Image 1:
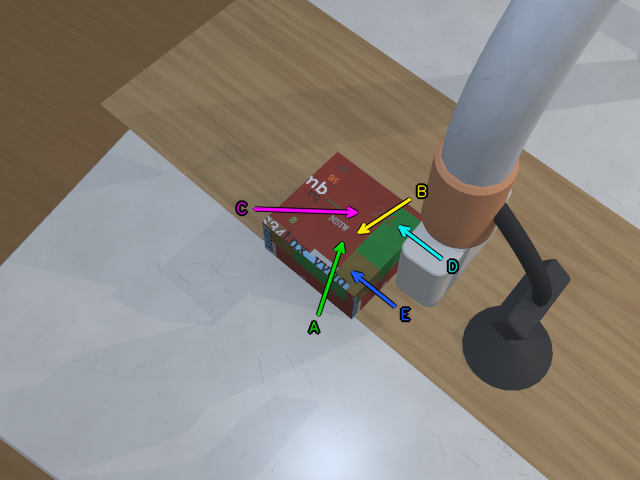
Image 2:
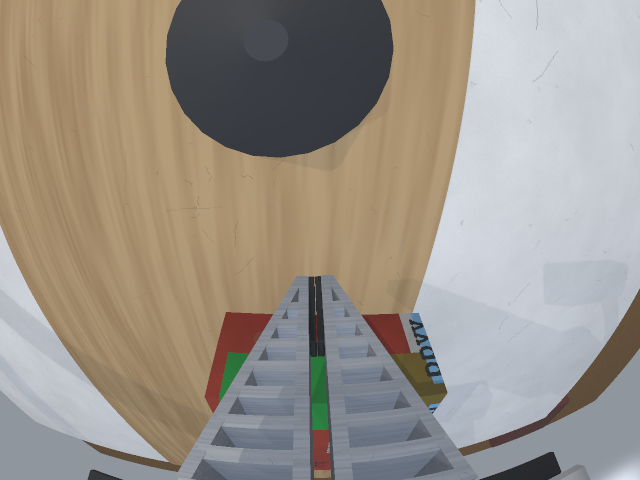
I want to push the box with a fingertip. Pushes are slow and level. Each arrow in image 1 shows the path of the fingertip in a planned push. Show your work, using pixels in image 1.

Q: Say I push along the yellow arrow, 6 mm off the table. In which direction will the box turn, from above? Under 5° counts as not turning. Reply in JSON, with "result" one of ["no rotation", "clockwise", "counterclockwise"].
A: Center of mass: [344, 234]
Path: [409, 199] to [359, 232]
Looking along the push, its line passes 1 mm right of the center of mass.
That leaves almost no lever to turn it.
Answer: {"result": "no rotation"}
